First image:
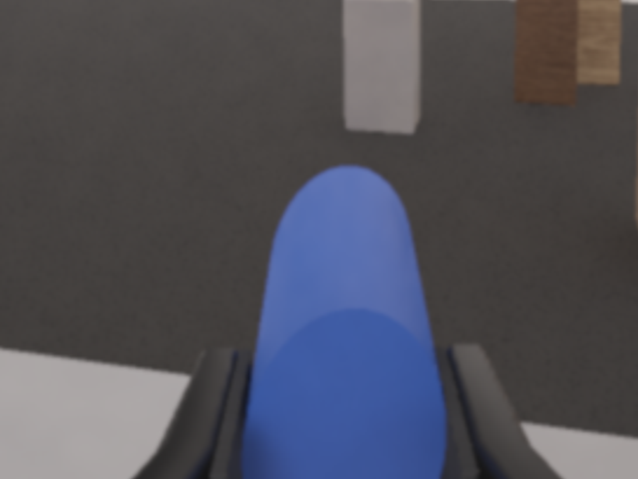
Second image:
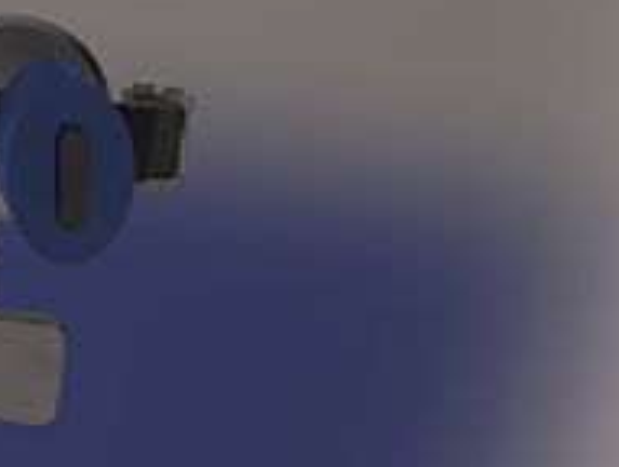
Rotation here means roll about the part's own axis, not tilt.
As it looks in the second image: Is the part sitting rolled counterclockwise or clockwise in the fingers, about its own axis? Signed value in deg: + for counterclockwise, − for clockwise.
9
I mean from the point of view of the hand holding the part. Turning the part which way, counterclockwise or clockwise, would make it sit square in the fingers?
Counterclockwise
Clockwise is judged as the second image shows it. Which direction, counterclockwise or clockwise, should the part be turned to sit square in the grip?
Clockwise
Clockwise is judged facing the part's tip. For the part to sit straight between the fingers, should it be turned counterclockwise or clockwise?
Clockwise
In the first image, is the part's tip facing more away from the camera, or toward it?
Away
